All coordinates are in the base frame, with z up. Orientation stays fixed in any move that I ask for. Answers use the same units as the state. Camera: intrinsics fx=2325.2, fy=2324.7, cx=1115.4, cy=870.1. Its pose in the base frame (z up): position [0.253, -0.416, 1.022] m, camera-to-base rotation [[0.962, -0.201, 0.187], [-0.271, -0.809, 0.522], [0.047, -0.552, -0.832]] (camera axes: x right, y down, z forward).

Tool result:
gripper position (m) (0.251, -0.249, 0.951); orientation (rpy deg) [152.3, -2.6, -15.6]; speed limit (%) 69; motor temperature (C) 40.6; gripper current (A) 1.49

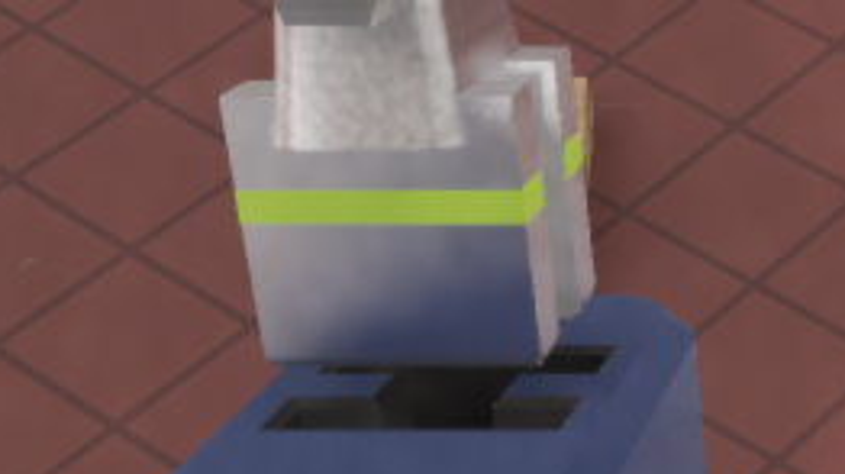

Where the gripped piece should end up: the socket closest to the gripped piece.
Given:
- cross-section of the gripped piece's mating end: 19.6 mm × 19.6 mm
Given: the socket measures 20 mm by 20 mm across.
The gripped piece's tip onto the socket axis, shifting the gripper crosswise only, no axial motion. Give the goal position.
(0.251, -0.251, 0.952)
